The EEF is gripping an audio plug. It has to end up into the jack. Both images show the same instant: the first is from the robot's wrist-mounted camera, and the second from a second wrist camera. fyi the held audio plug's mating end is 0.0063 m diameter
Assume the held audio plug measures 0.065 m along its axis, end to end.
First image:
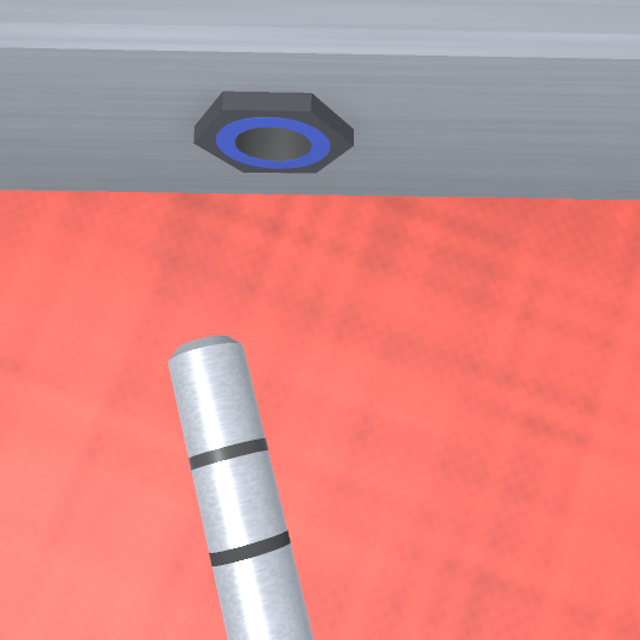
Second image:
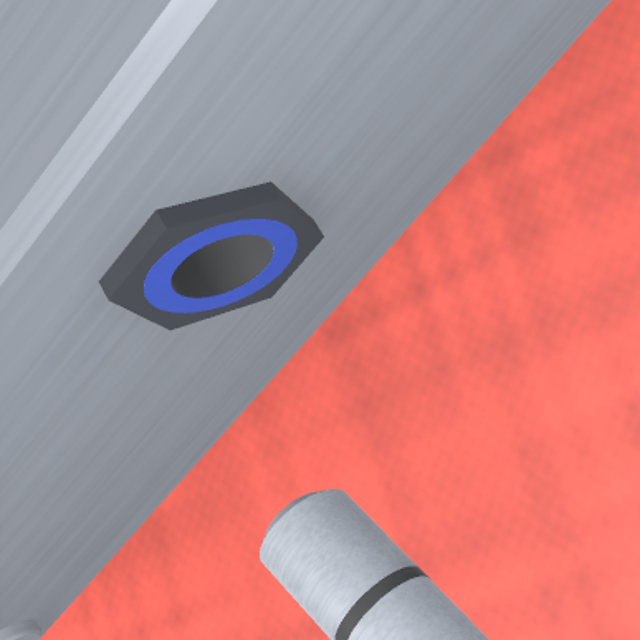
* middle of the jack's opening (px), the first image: [273, 144]
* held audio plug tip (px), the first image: [203, 343]
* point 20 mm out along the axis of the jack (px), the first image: [265, 365]
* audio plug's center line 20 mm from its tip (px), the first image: [259, 585]
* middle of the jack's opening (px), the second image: [224, 266]
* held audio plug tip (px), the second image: [297, 518]
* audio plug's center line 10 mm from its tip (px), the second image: [389, 617]
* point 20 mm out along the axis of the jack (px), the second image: [355, 493]
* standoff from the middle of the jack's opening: 18.2 mm
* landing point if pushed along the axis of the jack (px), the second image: [184, 314]
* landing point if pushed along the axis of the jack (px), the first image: [214, 143]

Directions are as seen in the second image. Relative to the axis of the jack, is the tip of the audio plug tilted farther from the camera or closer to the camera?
farther

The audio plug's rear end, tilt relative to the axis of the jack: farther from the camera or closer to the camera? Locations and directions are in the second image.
closer
